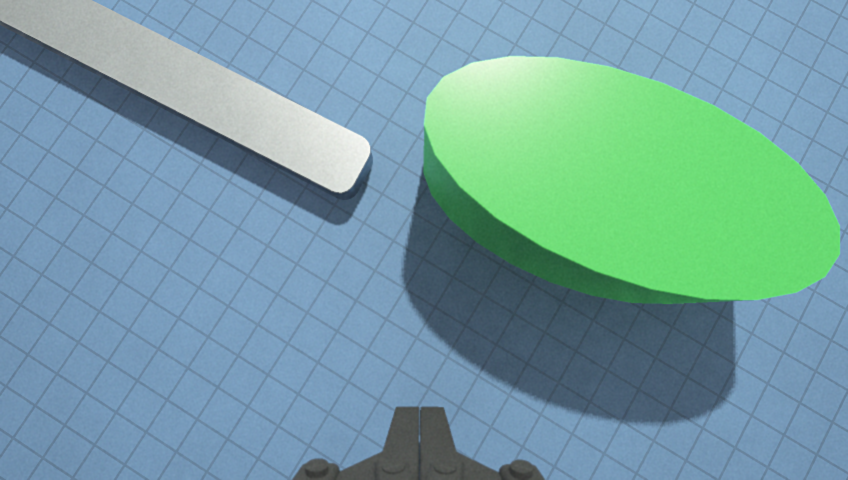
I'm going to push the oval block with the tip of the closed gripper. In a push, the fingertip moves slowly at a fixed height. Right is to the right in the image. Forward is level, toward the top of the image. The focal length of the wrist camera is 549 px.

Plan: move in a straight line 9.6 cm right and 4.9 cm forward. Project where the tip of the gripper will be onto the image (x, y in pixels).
(776, 249)

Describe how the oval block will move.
It slides, and turns counterclockwise by about 20° (seen from above).

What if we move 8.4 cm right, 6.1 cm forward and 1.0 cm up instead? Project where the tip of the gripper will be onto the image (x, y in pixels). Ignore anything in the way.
(751, 196)
